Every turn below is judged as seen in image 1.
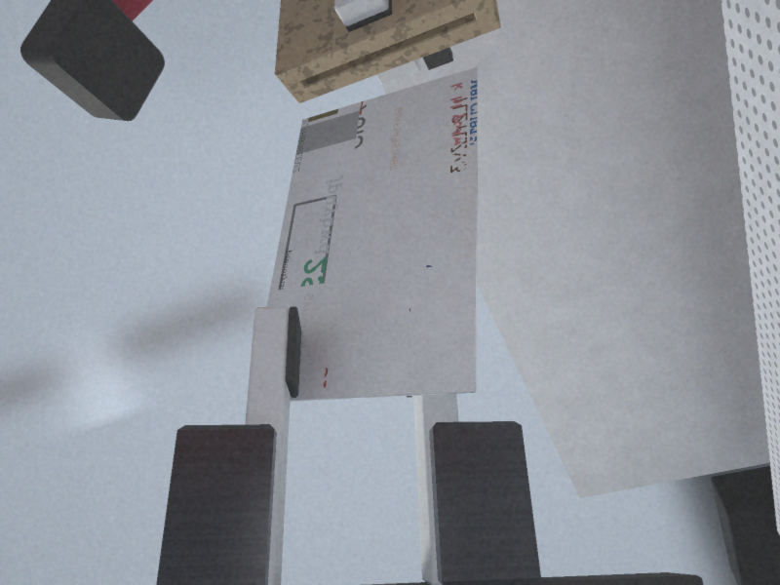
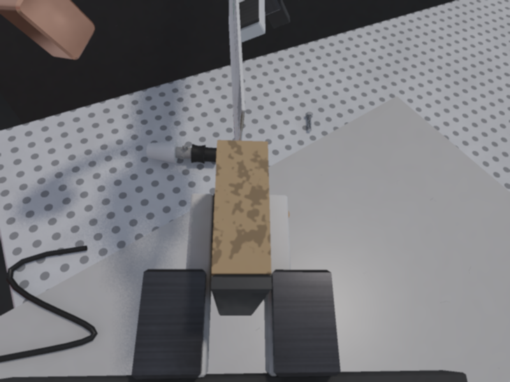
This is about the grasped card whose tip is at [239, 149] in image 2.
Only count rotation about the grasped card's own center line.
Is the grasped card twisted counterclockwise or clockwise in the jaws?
counterclockwise
